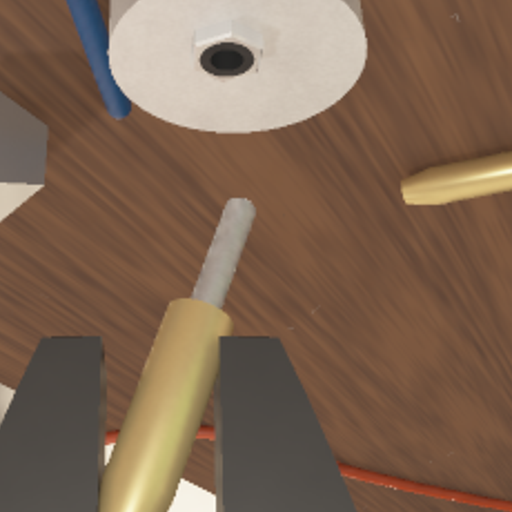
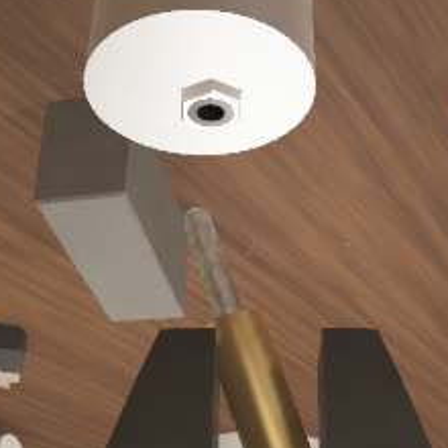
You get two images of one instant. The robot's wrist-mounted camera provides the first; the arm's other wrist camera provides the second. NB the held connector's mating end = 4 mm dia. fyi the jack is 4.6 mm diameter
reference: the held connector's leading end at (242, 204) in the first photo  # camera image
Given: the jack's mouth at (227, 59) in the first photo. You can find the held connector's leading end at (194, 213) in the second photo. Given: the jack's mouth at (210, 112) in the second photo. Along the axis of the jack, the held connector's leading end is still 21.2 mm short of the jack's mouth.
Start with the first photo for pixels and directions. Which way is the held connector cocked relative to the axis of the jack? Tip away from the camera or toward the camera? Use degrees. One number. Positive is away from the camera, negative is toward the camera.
5

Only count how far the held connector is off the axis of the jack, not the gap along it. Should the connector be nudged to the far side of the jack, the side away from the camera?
No

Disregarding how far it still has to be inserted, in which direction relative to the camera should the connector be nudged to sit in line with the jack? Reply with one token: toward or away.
toward

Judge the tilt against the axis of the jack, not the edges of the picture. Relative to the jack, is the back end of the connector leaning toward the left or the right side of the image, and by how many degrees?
Toward the left side, 18 degrees
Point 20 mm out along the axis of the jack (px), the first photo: (232, 180)
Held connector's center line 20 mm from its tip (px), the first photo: (195, 332)
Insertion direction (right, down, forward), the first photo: [0.00, -0.94, 0.35]
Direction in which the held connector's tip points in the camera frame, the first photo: [0.32, -0.86, 0.39]
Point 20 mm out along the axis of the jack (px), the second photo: (206, 219)
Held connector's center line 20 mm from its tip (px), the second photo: (237, 336)
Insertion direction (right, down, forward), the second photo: [0.00, -0.94, 0.35]
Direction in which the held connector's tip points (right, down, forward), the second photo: [-0.32, -0.91, 0.28]
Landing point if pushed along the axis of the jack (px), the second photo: (199, 97)
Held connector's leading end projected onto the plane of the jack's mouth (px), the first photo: (236, 77)

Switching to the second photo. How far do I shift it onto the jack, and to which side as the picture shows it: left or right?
2 mm to the right
